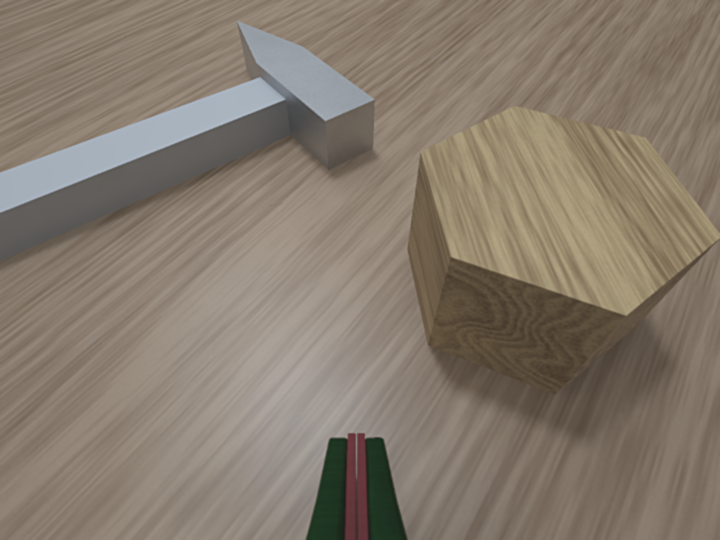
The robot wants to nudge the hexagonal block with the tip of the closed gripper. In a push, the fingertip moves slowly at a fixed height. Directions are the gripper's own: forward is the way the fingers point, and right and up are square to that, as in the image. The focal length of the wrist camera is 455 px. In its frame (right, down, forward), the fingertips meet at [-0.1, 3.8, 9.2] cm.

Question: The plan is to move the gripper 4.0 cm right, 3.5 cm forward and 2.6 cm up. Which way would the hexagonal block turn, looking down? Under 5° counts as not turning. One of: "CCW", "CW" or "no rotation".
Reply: no rotation

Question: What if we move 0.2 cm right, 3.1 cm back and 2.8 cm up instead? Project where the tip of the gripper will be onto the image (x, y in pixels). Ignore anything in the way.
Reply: [370, 441]

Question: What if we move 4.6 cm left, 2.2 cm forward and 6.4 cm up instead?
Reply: [132, 126]
